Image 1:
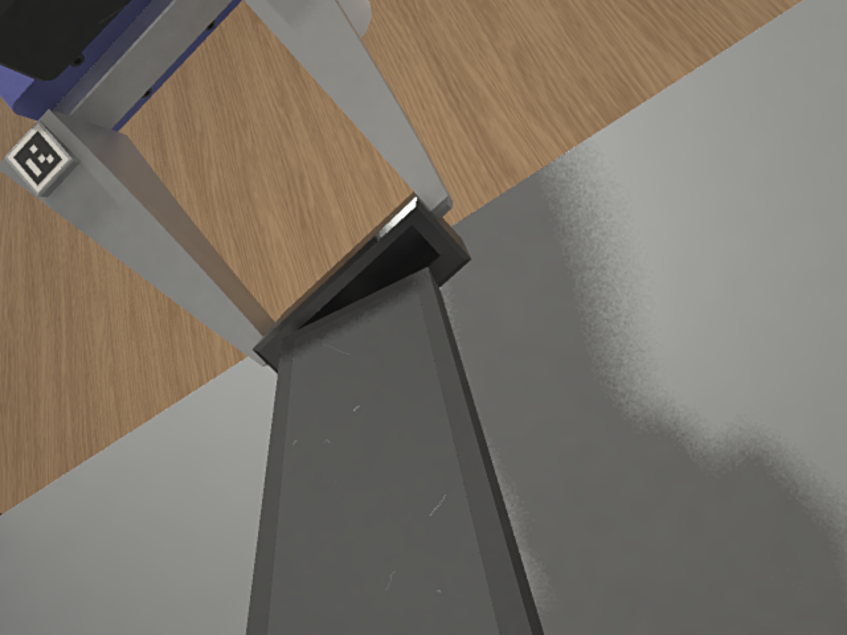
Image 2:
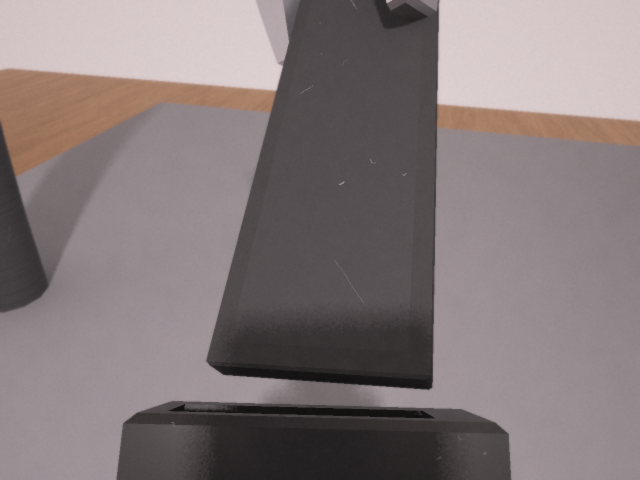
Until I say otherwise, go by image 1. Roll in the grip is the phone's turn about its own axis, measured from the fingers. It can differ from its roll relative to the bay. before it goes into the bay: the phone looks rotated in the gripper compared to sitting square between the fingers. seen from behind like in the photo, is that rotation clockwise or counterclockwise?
counterclockwise
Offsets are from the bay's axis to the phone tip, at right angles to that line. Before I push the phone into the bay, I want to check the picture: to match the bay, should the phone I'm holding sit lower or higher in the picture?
higher
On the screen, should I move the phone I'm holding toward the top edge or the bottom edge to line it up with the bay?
top
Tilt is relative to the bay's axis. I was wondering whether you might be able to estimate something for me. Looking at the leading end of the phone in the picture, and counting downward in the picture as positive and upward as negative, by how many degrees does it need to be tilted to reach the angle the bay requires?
+16.7°
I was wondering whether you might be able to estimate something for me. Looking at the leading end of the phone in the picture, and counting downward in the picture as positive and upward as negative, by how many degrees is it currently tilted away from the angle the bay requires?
-16.7°
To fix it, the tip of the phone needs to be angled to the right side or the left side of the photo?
It needs to be angled to the right side.
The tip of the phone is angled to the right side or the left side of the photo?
It is angled to the left side.
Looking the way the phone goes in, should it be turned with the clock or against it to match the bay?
Against it
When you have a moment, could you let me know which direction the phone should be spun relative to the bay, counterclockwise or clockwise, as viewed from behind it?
Counterclockwise
